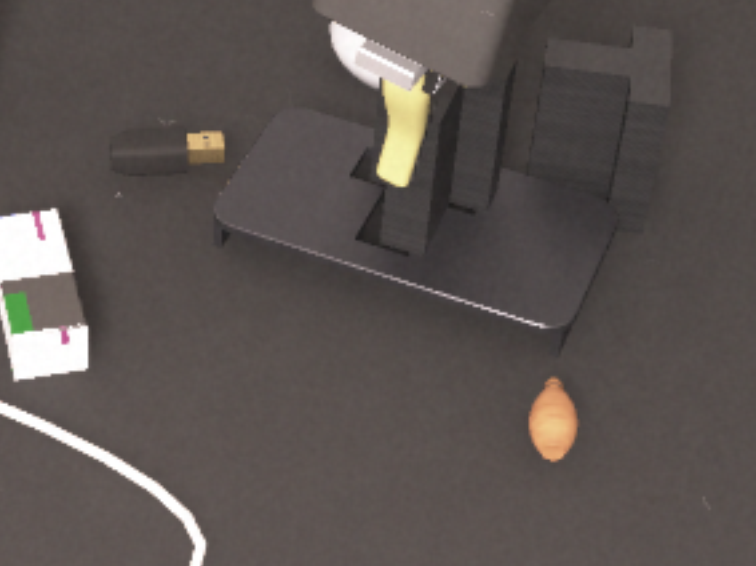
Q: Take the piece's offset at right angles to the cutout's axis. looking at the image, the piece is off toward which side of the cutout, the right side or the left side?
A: the right side
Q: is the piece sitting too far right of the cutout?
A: yes
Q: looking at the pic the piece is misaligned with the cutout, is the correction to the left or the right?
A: to the left
